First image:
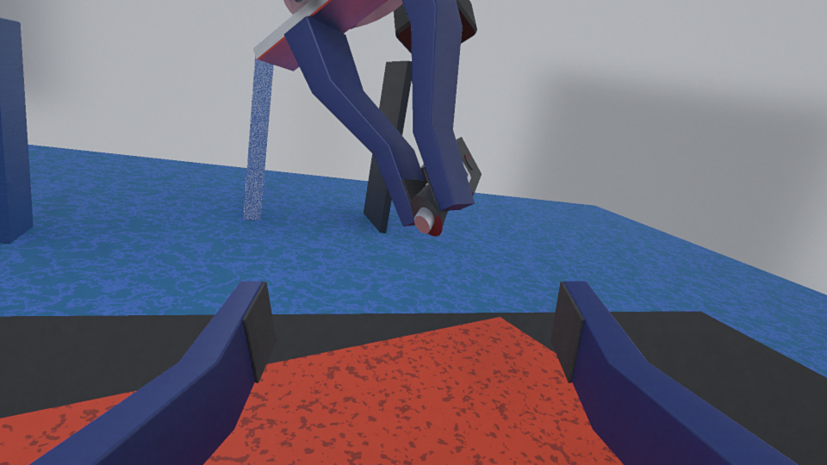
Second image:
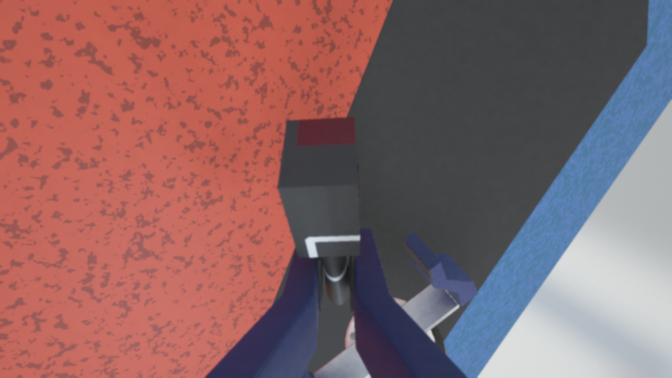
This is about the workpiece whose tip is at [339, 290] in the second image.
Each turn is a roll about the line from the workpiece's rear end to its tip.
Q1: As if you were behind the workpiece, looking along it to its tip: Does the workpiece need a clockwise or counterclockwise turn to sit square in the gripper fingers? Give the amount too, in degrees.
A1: 0°
